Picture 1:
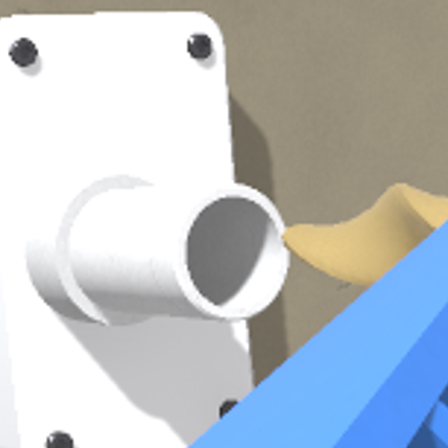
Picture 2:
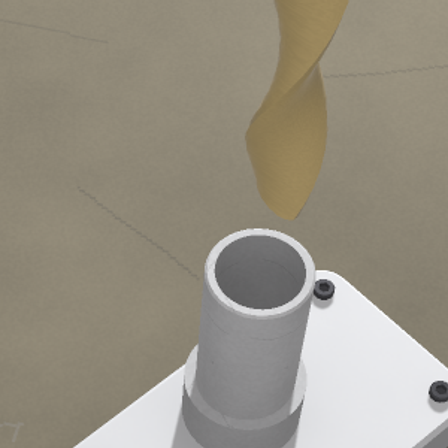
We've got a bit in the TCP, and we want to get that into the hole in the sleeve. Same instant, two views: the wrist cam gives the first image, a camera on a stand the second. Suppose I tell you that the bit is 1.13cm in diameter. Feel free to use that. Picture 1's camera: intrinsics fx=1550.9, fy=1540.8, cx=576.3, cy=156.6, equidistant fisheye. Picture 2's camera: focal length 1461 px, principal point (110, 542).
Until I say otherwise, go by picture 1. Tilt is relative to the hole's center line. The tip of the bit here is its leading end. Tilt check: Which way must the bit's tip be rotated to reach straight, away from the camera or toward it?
The tip must be rotated 5° toward the camera.

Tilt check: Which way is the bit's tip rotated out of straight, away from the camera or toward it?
The tip is rotated 5° away from the camera.

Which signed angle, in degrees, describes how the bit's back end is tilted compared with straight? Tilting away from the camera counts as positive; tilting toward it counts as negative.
-5°

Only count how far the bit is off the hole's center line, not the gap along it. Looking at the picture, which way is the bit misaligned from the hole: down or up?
Up

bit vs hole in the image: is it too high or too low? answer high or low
high

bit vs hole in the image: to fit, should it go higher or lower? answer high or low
low

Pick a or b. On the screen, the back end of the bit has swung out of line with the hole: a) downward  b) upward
b
